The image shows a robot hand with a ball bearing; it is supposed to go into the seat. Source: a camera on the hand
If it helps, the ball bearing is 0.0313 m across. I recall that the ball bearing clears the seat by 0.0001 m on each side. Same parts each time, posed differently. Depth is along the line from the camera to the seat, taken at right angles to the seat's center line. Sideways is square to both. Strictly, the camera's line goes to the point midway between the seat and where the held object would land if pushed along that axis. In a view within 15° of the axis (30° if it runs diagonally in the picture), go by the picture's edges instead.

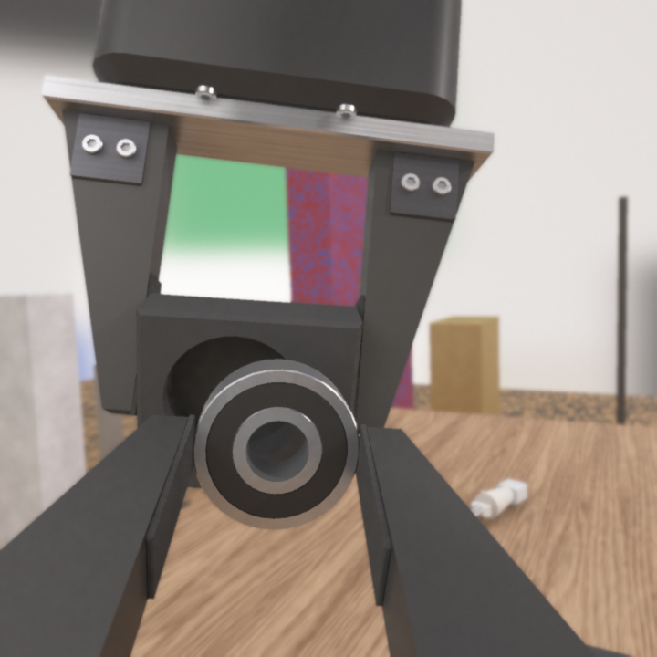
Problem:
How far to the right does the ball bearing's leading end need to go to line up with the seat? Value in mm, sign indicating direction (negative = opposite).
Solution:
-10.0

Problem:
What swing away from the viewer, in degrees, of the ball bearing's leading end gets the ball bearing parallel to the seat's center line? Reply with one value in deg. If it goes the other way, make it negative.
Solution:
-9

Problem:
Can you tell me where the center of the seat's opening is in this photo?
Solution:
[233, 402]

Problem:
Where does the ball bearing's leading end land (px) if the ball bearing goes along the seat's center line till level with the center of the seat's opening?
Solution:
[277, 405]

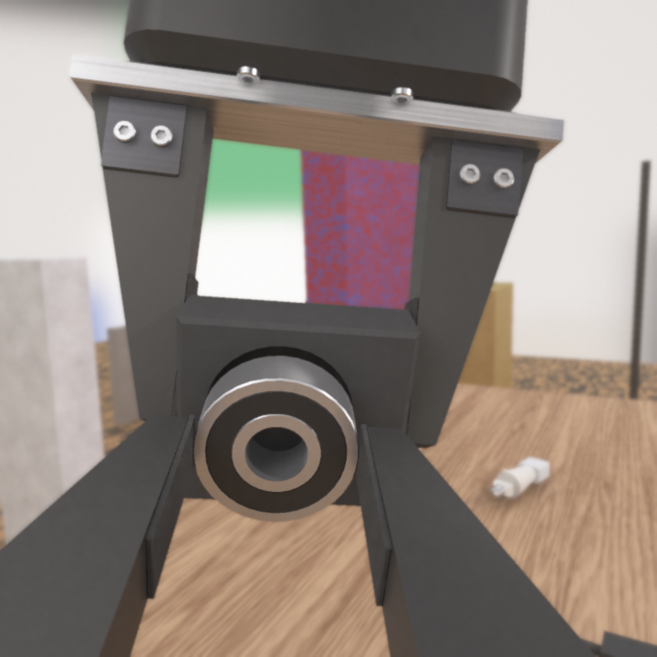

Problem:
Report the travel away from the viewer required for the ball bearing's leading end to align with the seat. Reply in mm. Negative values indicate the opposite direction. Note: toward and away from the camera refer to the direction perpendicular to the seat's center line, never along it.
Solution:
0.0

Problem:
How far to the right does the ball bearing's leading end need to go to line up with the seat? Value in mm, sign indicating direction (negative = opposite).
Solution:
0.0

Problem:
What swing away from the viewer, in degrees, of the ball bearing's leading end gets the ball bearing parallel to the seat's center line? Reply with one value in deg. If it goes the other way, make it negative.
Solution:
0

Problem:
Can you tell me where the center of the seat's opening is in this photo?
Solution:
[279, 414]

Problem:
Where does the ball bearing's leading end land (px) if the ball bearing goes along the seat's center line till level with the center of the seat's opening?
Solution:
[279, 414]

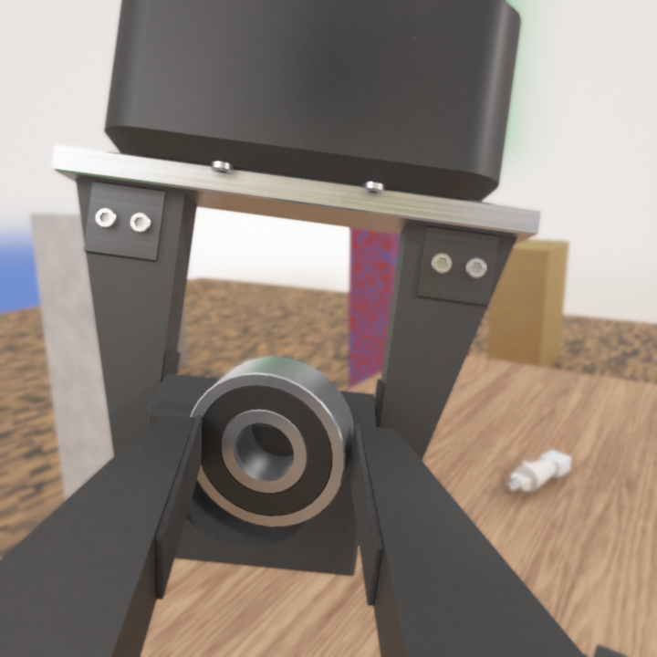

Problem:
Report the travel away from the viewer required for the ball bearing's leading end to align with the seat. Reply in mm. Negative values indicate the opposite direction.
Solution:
22.7

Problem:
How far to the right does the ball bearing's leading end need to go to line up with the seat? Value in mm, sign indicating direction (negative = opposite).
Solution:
-4.3

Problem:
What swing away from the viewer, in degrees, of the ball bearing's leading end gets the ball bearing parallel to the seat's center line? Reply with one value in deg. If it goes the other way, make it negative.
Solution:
-9

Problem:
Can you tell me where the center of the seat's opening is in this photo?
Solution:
[243, 495]

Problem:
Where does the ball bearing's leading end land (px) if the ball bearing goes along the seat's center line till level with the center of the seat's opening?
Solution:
[281, 418]

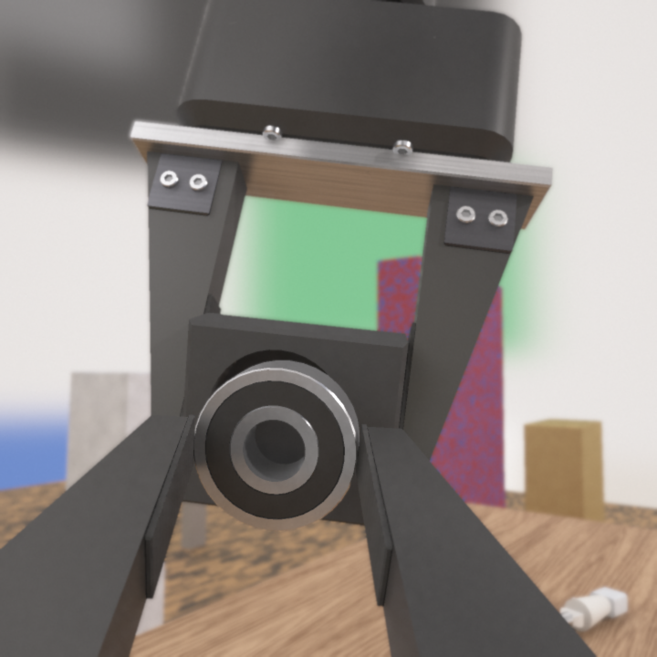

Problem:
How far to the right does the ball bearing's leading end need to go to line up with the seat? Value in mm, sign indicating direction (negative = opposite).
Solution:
-3.4

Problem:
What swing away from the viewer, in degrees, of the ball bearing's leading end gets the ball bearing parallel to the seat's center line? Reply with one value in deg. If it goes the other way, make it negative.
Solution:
-2

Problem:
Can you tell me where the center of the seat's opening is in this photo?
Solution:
[275, 418]

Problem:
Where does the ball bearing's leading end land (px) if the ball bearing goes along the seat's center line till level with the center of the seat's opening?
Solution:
[292, 419]

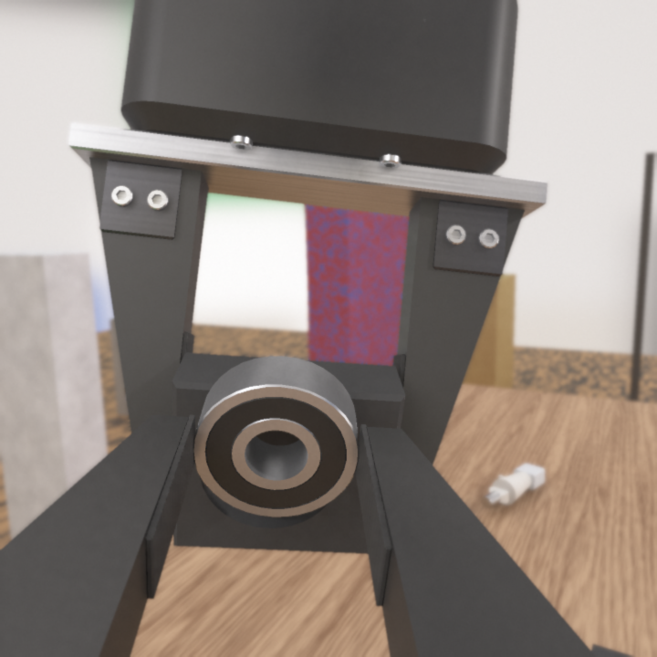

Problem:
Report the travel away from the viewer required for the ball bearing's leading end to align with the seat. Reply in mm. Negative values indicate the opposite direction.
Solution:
15.6

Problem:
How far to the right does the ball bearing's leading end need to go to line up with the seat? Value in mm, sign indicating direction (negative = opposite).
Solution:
-1.0

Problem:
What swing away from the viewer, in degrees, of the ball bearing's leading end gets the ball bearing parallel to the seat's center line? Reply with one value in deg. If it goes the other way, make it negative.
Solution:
5

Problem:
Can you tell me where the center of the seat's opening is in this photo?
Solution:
[270, 471]

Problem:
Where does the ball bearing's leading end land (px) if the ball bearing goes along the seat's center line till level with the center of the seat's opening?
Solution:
[280, 409]
